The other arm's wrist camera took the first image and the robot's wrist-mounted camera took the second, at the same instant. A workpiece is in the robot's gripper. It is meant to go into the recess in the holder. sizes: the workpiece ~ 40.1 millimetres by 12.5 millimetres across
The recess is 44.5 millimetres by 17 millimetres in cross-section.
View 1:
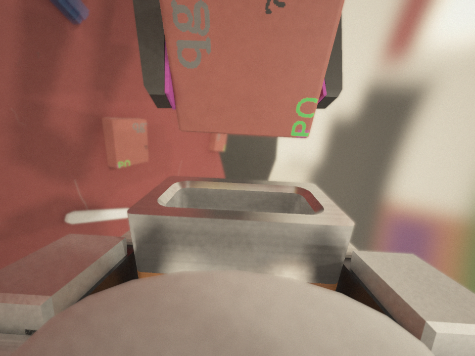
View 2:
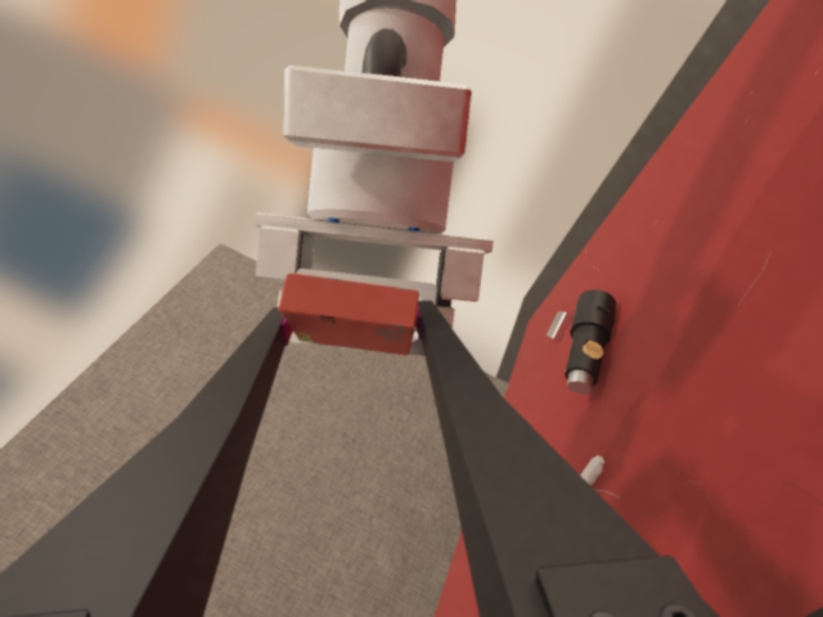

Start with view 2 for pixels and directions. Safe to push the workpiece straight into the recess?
Not yet. Swing the workpiece's rear end 15.0 degrees down in the image, pivoting on its leading end. Shift the workpiece 8.8 mm up in the image. Then slide it straight in.

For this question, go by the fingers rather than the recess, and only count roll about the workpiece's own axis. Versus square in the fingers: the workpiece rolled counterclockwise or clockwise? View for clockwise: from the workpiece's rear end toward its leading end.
clockwise
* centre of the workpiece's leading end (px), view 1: (243, 128)
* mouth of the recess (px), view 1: (240, 194)
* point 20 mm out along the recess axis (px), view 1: (243, 130)
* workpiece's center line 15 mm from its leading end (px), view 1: (246, 77)
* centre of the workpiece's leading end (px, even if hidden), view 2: (356, 332)
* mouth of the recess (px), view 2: (363, 312)
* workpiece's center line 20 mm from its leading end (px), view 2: (352, 313)
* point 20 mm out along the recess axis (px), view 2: (358, 307)
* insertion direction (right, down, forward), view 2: [-0.03, 0.09, 1.00]
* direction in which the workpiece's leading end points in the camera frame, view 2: [-0.06, 0.34, 0.94]
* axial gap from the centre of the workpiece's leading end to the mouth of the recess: 20.0 mm
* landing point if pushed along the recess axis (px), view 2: (360, 333)
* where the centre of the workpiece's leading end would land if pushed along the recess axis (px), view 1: (240, 184)
